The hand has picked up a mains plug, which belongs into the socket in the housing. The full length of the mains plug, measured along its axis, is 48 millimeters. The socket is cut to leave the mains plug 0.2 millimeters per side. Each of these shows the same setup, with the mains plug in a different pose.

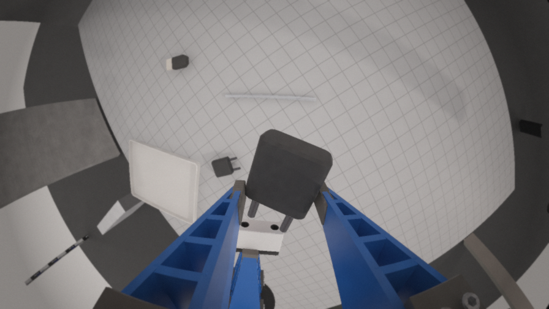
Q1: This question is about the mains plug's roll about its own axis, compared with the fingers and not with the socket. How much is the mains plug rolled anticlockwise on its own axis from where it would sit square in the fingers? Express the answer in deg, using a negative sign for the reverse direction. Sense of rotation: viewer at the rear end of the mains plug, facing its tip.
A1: -18.5
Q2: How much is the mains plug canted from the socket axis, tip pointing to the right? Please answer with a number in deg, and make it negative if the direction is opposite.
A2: -9.2
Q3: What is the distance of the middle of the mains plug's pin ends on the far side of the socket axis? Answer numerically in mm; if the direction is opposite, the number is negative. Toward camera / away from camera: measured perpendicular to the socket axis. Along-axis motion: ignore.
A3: -12.3
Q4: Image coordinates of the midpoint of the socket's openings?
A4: [259, 226]
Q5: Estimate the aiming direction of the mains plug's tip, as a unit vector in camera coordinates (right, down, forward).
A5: [-0.29, 0.86, 0.43]

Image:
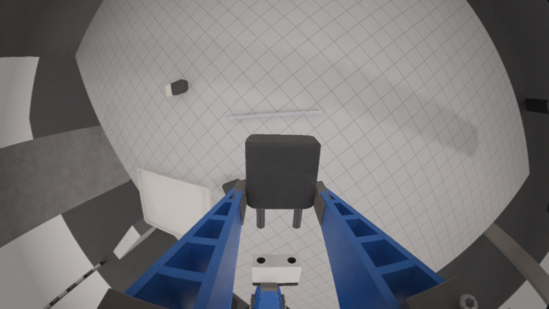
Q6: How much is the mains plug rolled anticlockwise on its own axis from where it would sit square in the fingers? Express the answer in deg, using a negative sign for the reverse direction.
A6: 0.0
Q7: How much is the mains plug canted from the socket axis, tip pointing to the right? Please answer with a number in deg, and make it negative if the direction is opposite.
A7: 0.0
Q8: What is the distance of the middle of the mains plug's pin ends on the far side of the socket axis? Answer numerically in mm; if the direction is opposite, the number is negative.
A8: 0.0
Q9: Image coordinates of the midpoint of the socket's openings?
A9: [276, 260]
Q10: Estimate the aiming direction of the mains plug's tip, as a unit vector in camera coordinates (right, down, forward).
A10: [-0.02, 0.94, 0.33]

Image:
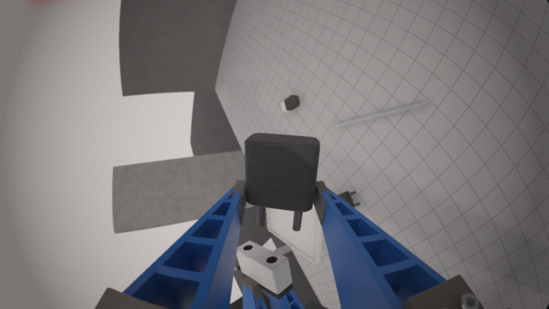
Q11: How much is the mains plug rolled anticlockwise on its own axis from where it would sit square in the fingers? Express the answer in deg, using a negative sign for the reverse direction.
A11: -12.8
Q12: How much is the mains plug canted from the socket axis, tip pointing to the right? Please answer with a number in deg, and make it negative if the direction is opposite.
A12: -9.6
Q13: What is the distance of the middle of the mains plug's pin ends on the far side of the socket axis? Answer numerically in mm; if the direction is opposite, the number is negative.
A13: 7.3
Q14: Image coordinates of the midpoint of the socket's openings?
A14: [259, 253]
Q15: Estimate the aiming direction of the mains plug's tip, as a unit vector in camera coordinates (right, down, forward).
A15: [-0.02, 0.94, 0.33]

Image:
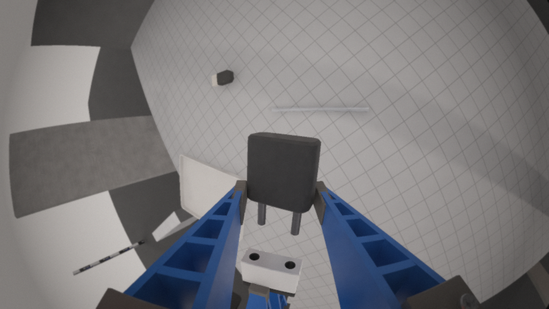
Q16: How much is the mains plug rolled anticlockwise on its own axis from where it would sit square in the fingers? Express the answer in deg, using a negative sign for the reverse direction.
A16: -25.9
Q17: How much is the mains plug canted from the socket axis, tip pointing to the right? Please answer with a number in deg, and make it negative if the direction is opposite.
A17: -1.2
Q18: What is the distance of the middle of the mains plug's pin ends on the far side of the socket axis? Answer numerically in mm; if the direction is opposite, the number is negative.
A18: 12.3
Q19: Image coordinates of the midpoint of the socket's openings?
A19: [271, 261]
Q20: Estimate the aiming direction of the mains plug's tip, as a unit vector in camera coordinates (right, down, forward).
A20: [-0.05, 0.97, 0.23]

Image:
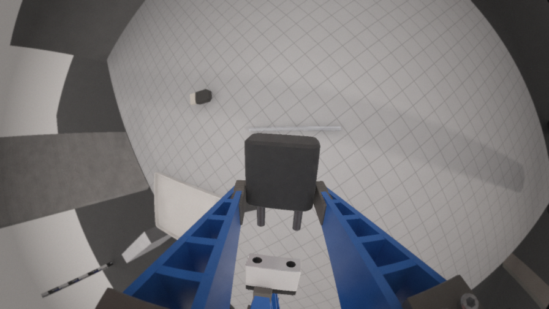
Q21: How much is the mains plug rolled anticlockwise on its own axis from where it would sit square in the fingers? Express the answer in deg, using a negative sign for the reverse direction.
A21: -10.0
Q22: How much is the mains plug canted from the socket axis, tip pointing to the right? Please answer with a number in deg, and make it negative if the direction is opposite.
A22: 1.7
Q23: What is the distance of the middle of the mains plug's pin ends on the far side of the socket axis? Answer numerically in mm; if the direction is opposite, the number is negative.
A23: 5.8
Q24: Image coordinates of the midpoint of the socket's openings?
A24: [274, 262]
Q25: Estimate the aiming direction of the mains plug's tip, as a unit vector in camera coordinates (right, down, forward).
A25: [-0.02, 0.94, 0.33]

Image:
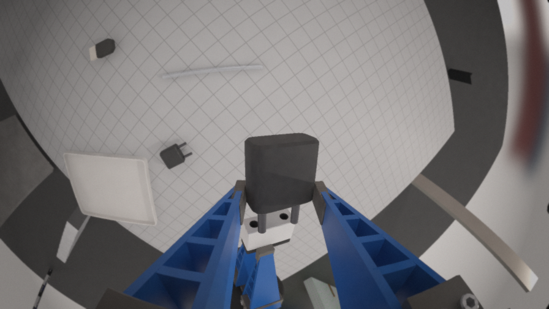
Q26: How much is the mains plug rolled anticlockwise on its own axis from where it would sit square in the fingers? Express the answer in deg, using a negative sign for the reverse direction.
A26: 24.1
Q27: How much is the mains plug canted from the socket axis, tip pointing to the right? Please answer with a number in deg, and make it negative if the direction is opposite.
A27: 6.6
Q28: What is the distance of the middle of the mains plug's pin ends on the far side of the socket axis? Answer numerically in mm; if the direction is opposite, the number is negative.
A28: -8.3
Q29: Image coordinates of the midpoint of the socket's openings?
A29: [269, 220]
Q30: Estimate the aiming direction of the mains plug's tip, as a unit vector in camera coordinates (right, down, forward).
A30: [-0.02, 0.94, 0.33]
